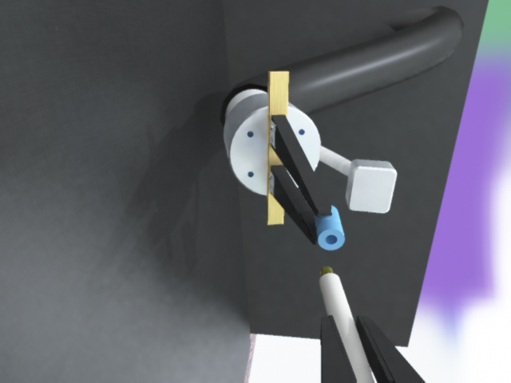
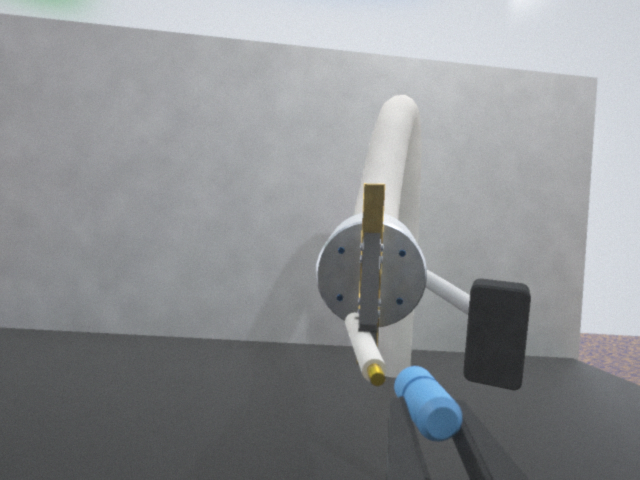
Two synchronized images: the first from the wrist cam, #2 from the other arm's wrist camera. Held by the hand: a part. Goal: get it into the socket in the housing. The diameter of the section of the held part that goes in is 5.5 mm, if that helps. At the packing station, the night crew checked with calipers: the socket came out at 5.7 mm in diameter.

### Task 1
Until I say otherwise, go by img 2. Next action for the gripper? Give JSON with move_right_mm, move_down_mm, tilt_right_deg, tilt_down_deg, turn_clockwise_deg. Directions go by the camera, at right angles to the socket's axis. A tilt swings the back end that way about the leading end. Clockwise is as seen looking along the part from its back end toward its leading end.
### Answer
{"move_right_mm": 8.8, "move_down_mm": -2.7, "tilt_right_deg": -2, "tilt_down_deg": 5, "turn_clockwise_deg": 0}
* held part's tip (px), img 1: (326, 270)
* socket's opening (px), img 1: (331, 239)
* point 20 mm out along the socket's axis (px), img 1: (337, 268)
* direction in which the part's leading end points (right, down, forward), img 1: [-0.02, -0.46, 0.89]
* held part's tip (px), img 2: (377, 379)
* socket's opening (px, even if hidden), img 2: (413, 385)
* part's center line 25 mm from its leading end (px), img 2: (365, 349)
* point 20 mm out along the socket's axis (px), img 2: (396, 362)
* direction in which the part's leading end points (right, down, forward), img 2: [0.06, 0.16, -0.98]
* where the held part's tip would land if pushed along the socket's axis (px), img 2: (386, 394)
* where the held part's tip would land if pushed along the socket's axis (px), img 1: (323, 253)
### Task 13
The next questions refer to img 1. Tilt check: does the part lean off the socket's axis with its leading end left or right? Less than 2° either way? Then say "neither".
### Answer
left
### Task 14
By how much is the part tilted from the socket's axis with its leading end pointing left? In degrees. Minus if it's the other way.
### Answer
5
